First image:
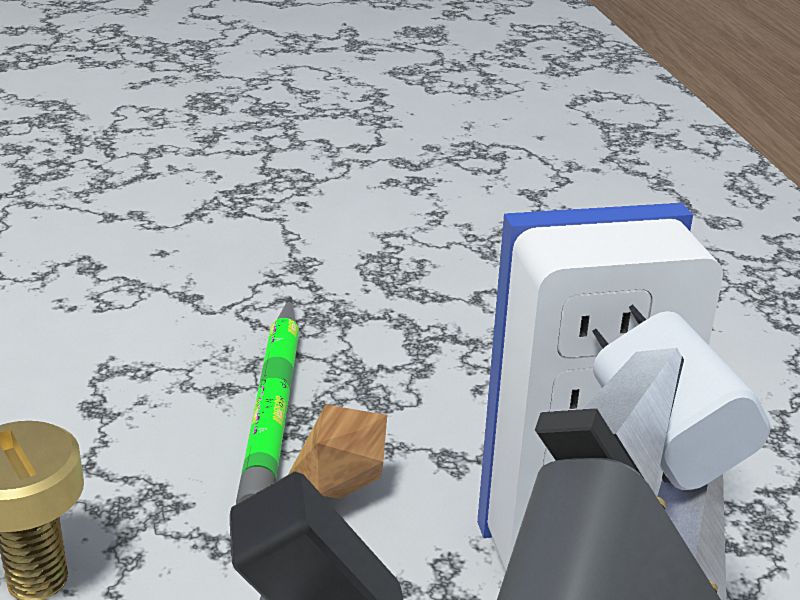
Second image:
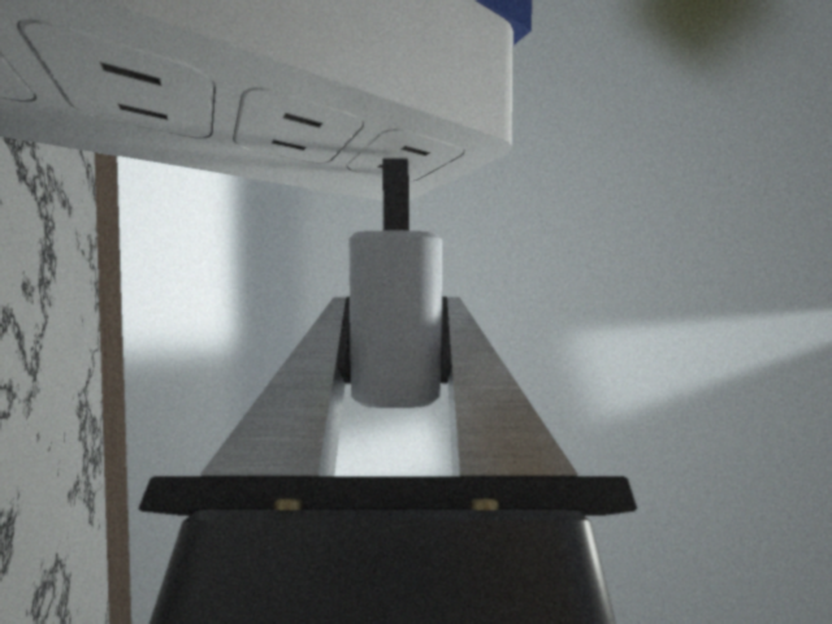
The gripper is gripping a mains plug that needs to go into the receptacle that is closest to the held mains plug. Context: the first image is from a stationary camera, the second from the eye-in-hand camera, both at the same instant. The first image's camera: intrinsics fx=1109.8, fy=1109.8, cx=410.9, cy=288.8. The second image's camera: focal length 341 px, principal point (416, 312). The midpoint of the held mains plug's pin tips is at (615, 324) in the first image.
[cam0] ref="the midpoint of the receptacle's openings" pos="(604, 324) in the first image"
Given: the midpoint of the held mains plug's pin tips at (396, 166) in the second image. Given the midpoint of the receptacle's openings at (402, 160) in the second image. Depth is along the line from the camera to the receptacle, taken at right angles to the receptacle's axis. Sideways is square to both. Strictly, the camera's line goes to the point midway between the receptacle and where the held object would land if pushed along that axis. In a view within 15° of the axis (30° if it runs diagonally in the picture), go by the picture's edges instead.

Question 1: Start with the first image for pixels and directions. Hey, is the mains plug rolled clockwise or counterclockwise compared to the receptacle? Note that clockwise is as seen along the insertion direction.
Counterclockwise

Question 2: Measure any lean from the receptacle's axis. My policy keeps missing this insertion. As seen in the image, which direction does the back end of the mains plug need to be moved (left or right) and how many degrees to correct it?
Left, 4 degrees

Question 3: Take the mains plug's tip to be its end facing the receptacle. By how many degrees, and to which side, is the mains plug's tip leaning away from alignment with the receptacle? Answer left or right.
4 degrees, left

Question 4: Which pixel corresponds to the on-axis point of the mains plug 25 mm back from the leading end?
(653, 369)

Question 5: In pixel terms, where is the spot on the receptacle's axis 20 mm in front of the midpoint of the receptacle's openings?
(630, 362)

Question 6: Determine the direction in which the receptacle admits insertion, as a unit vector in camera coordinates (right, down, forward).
[-0.21, -0.50, 0.84]

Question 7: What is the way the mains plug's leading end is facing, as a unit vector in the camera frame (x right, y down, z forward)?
[-0.26, -0.47, 0.85]

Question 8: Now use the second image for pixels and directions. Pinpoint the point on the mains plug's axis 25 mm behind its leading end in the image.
(397, 263)

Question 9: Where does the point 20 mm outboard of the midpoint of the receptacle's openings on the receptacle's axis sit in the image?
(402, 239)

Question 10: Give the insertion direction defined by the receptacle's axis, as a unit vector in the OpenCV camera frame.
[0.00, -1.00, -0.04]

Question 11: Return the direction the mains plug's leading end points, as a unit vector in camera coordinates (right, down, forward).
[0.00, -0.99, -0.10]

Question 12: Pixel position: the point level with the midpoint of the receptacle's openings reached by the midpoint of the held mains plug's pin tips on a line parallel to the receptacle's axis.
(396, 164)

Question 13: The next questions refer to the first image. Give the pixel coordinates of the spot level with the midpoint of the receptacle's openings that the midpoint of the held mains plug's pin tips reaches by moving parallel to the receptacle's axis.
(615, 323)
